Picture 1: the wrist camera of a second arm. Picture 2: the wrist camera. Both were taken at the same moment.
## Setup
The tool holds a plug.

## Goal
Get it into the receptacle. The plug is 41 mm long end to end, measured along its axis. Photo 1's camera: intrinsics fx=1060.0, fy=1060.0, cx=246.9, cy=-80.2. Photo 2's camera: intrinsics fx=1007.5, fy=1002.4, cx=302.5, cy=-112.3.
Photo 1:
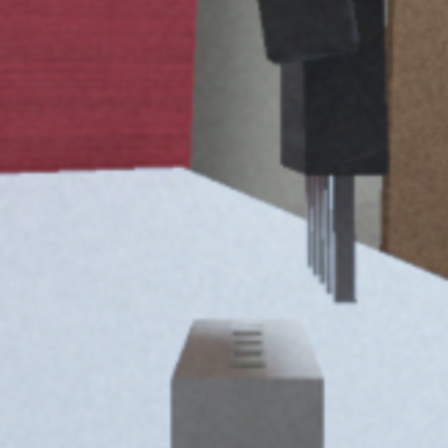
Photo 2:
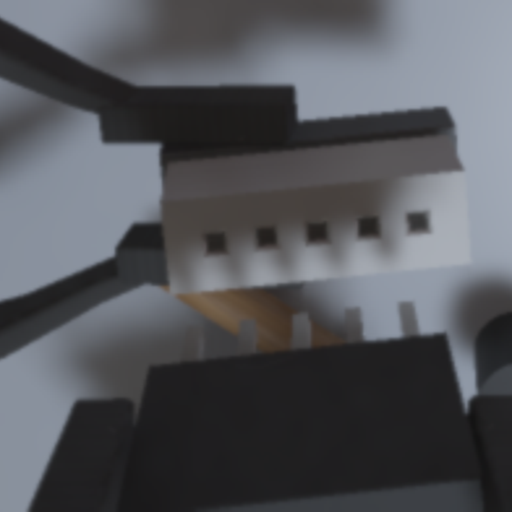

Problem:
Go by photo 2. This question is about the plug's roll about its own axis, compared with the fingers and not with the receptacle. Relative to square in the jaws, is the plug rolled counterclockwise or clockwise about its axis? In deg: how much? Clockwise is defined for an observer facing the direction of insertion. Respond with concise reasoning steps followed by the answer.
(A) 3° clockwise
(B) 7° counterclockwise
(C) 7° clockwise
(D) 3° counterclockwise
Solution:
Across its leading end, its midline runs from (188, 333) to (414, 307)
Square in the fingers, that would run from (186, 321) to (414, 319)
So it's rolled about 7° counterclockwise
Answer: B
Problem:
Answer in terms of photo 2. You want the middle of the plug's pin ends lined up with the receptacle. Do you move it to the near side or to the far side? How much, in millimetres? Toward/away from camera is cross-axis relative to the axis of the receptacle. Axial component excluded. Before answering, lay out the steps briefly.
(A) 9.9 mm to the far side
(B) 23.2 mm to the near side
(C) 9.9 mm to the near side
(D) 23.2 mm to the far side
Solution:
Photo 2: leading end at (300, 320), receptacle at (317, 233)
Photo 1: leading end at (328, 282), receptacle at (247, 342)
Let g be the gap along the axis, d the offset away from photo 2's camera, and s the offset to the right in photo 2
s ≈ -3.7 mm
In photo 2 it looks 12.2 mm out along the axis: 0.47 g + 0.88 d + 0.02 s = 12.2
In photo 1 it looks 6.9 mm out along the axis: 0.99 g + 0.14 s = 6.9
Solving: g = 7.5 mm, d = 9.9 mm
Answer: C
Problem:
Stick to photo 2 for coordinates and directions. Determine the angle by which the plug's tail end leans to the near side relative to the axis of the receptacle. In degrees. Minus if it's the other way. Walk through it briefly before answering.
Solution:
If it were straight, the plug would be seen about 32° from end-on
It's seen about 32° from end-on
Its tail end leans 32 - 32 = 0°
Answer: 0
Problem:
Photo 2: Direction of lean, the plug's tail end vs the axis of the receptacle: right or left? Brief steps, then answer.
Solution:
Leading end at (300, 320)
30 mm back along its center line: (301, 463)
If it were straight, that would be at (310, 462)
The difference has a component of 8.8 px left
At about 8.23 px/mm, that's 8.8 / 8.23 = 1.1 mm
Its tail end leans asin(1.1 / 30) = 2° that way, so its leading end points right
Answer: left
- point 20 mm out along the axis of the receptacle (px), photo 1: (247, 178)
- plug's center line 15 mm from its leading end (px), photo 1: (326, 158)
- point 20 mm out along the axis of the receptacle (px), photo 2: (325, 304)
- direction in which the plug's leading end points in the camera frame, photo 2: [-0.01, -0.15, 0.99]
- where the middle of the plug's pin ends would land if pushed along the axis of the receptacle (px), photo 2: (299, 293)
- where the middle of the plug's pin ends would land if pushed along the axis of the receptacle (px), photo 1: (329, 347)
